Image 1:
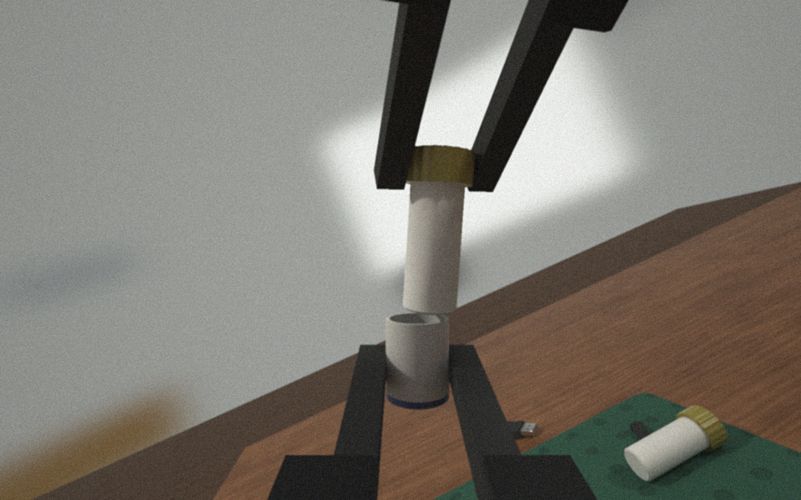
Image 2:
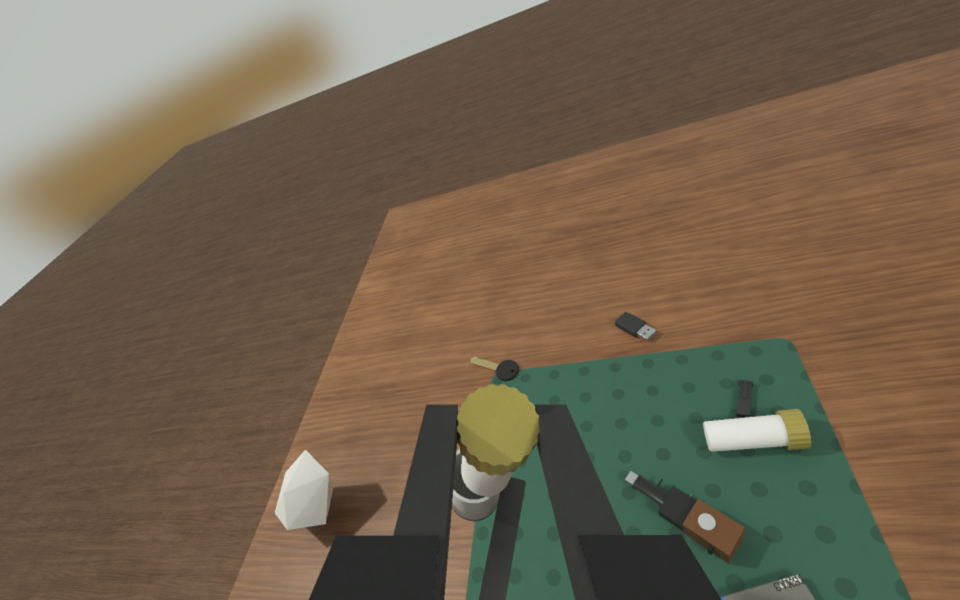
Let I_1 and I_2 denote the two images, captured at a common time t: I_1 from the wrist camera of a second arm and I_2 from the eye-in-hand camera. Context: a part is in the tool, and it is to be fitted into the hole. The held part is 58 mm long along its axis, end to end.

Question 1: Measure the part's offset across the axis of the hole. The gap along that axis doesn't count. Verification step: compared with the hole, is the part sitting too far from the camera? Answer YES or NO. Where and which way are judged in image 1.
YES
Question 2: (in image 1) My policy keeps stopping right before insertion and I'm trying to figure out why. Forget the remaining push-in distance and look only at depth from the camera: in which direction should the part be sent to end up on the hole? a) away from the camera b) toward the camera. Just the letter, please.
b
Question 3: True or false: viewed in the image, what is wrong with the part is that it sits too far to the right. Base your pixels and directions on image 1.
True
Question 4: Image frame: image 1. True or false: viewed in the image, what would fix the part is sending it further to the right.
False
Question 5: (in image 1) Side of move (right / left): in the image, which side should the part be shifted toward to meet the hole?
Left
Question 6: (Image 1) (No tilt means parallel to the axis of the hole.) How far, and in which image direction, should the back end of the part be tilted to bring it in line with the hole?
4° to the left
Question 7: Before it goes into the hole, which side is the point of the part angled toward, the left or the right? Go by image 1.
It's angled toward the left.
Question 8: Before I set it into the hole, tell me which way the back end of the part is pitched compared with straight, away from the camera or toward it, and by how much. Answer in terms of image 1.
Toward the camera by 4°
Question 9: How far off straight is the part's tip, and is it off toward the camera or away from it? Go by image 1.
4°, away from the camera
